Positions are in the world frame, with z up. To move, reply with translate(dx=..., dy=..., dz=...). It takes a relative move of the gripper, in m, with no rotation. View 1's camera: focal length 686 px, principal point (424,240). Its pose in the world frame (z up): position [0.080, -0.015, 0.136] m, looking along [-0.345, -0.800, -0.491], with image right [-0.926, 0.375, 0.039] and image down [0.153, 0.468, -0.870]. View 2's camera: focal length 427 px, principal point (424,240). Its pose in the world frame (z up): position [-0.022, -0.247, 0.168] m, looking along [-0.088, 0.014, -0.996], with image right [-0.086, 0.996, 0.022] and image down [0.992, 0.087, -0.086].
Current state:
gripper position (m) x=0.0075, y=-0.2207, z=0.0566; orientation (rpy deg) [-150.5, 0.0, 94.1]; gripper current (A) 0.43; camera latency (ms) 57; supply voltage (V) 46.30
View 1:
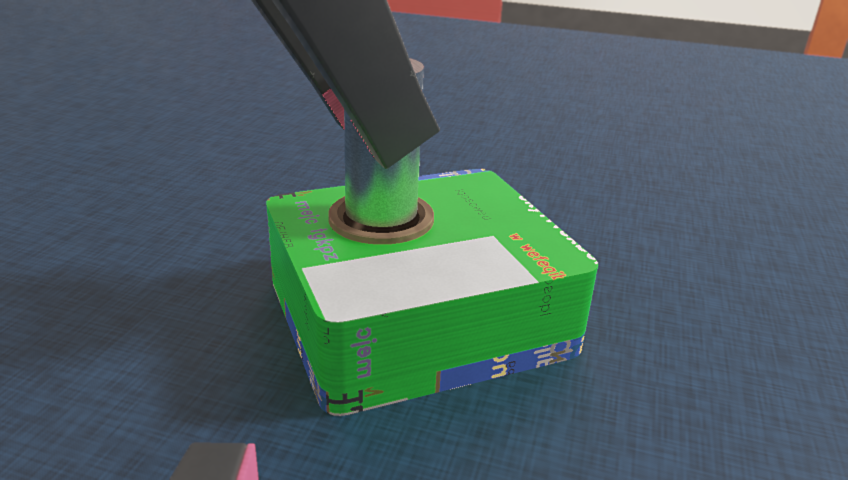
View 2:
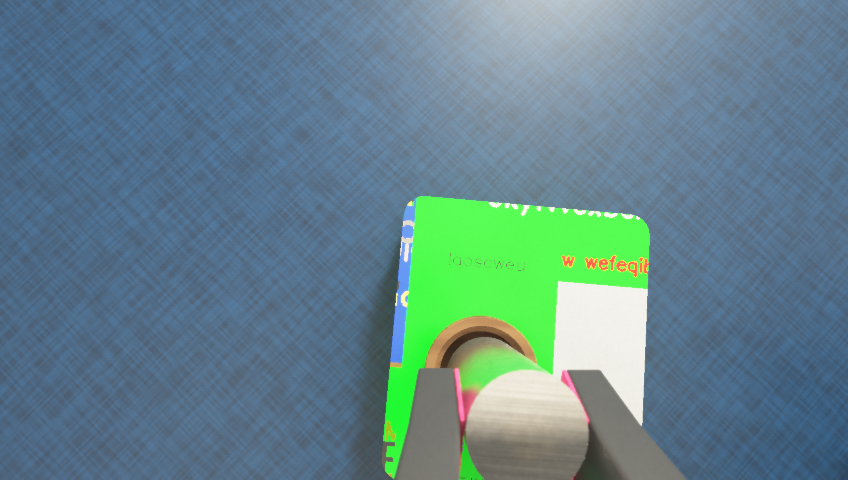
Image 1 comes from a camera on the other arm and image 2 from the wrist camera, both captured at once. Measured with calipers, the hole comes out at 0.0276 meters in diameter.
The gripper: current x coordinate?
0.0075 m
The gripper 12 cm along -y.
translate(dx=0.0000, dy=-0.1200, dz=0.0000)
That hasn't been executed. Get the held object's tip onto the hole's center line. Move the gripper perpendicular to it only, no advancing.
translate(dx=-0.0004, dy=-0.0009, dz=0.0000)
